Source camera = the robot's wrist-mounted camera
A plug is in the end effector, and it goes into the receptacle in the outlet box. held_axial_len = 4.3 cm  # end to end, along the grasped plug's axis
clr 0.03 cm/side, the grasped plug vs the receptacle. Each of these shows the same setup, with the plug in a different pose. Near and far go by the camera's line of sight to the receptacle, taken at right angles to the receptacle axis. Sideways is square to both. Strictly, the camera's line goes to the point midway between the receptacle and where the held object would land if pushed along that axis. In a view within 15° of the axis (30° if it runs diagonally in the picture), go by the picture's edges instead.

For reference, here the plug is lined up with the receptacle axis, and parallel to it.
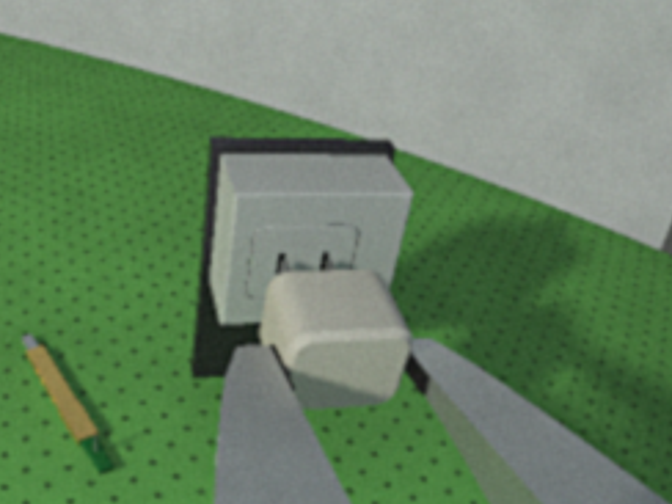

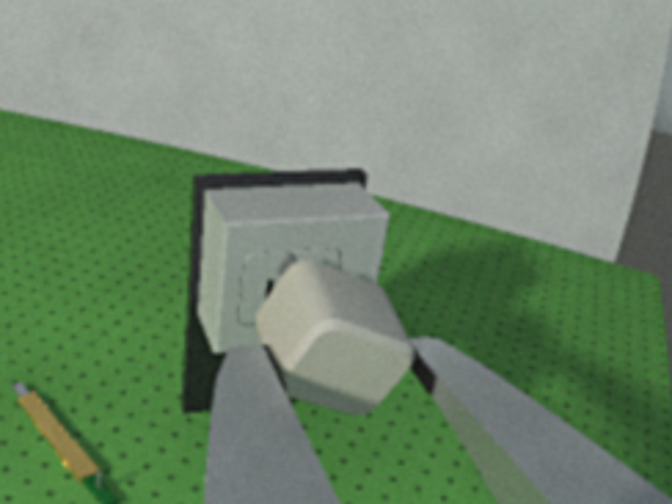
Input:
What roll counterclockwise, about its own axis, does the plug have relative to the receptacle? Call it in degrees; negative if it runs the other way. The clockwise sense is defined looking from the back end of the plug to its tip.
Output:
-24
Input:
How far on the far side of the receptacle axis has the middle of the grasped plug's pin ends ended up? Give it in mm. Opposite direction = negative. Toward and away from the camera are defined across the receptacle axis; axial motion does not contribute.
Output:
-9.2

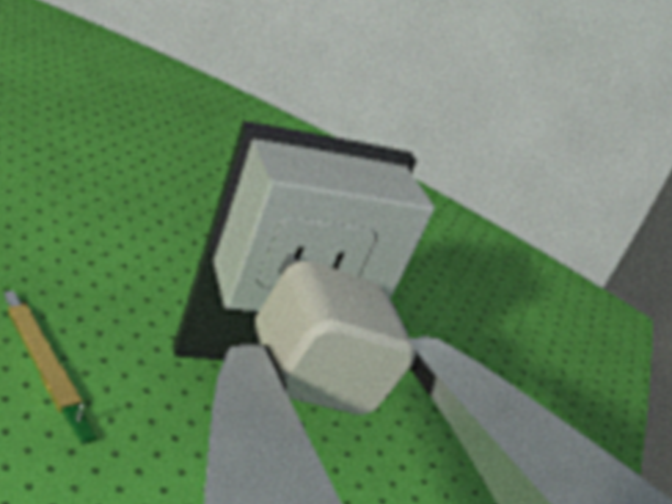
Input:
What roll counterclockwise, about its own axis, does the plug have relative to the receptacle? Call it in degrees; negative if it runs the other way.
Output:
-11

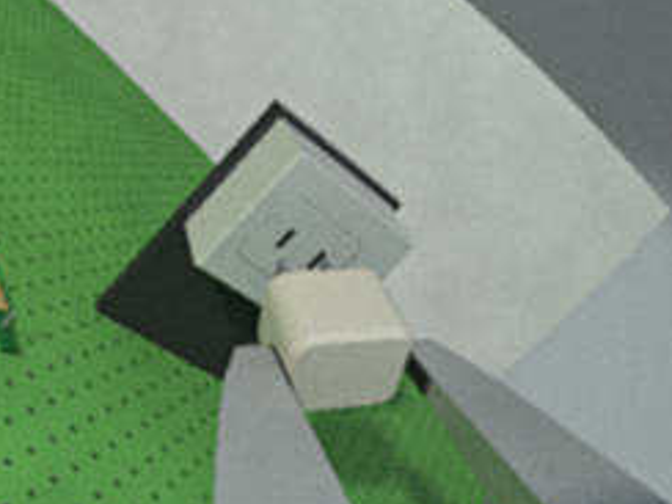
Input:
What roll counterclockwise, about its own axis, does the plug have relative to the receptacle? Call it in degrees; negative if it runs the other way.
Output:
+37
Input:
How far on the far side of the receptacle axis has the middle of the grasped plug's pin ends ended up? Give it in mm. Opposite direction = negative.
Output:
0.0

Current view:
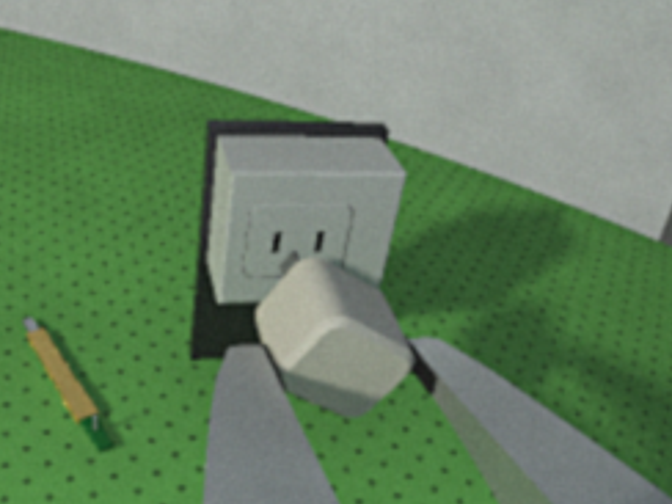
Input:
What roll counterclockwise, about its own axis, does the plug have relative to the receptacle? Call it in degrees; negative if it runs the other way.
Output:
-31
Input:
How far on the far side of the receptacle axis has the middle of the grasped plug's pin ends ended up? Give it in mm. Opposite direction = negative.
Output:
+2.2

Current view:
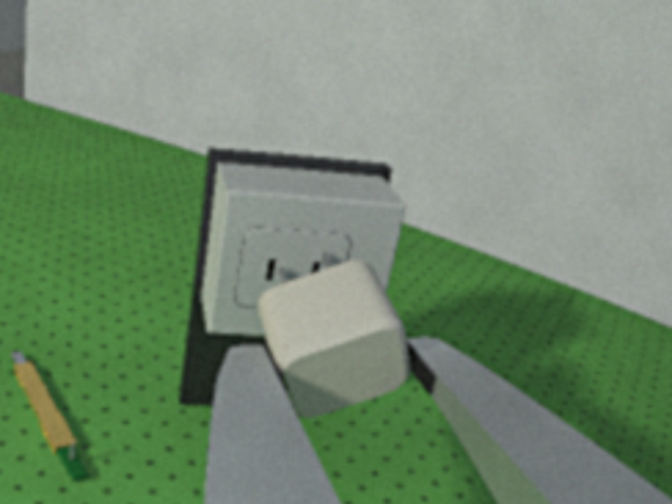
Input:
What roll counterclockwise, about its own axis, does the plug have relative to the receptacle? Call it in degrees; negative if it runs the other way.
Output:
+25
